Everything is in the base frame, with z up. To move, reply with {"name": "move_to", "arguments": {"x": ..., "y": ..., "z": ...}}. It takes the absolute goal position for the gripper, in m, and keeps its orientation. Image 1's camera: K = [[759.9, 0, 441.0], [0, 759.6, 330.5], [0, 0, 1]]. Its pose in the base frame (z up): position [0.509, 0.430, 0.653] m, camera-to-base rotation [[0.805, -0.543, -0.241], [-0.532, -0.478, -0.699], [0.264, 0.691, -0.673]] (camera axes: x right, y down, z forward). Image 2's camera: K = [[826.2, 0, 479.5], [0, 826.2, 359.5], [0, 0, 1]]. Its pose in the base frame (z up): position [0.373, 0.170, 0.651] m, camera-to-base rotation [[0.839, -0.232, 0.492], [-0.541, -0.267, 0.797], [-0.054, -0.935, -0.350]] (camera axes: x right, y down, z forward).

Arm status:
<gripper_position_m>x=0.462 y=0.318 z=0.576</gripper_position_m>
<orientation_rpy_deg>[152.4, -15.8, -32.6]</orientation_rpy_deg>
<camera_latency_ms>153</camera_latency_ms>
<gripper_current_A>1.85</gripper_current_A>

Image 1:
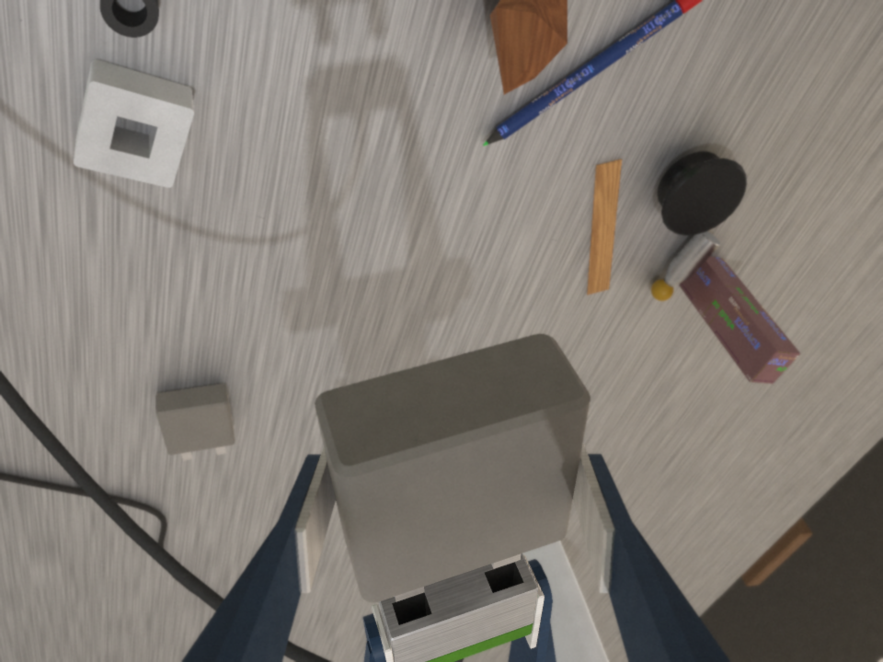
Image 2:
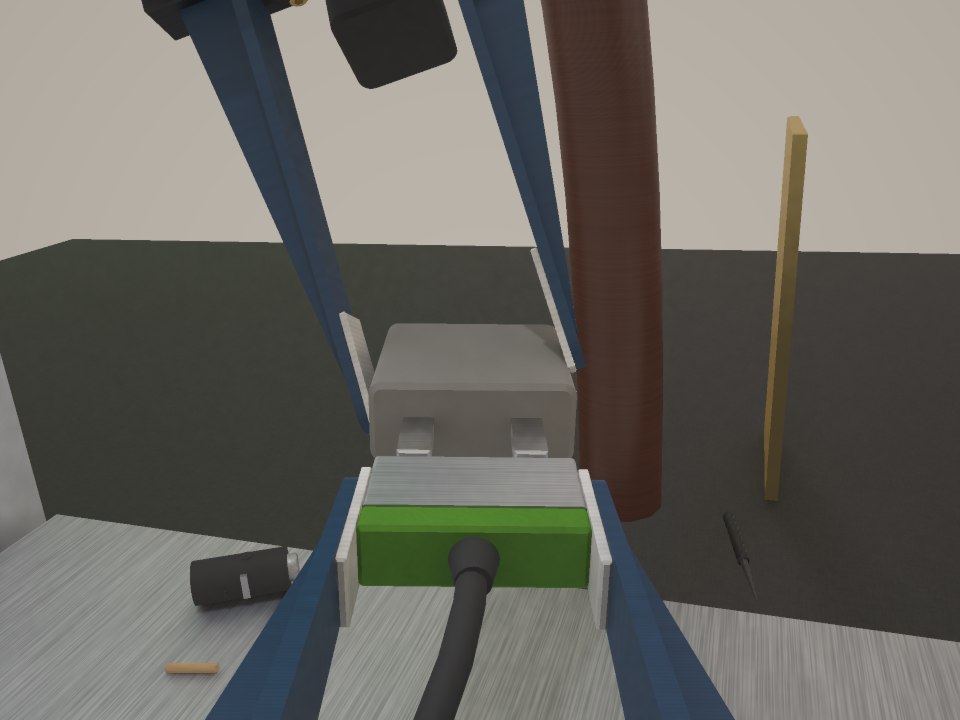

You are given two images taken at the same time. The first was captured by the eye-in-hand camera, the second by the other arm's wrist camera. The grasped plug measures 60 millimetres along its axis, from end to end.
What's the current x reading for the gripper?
0.462

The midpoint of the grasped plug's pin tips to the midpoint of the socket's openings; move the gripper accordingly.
{"name": "move_to", "arguments": {"x": 0.458, "y": 0.310, "z": 0.576}}
